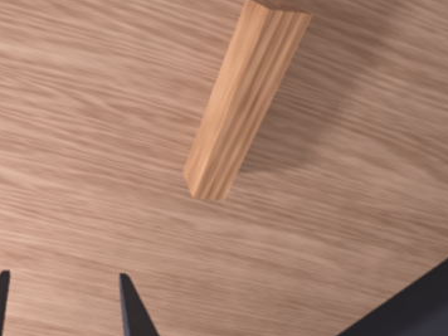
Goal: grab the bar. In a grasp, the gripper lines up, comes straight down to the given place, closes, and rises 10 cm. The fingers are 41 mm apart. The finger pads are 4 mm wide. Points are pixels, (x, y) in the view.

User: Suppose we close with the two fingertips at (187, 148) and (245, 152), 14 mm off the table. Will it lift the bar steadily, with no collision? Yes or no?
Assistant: Yes
